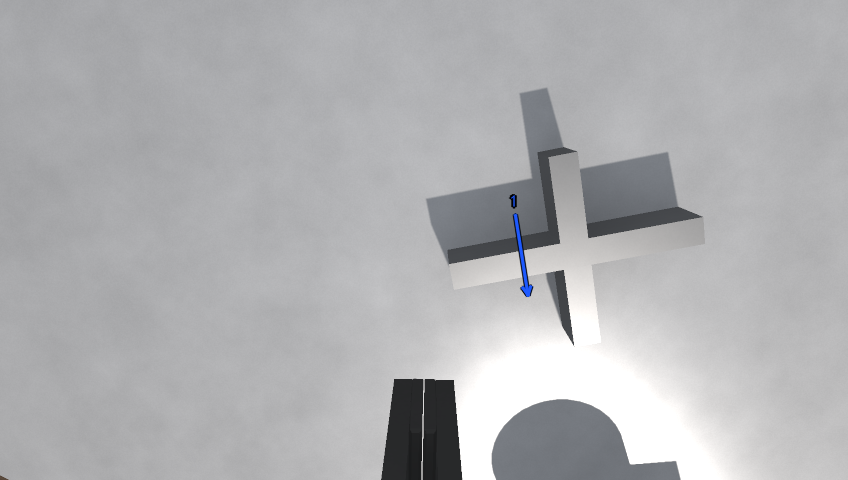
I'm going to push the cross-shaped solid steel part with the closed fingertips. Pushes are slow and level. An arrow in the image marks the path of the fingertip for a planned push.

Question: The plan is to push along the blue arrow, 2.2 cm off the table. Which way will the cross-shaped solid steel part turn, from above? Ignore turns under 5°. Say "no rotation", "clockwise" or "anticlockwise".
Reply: anticlockwise
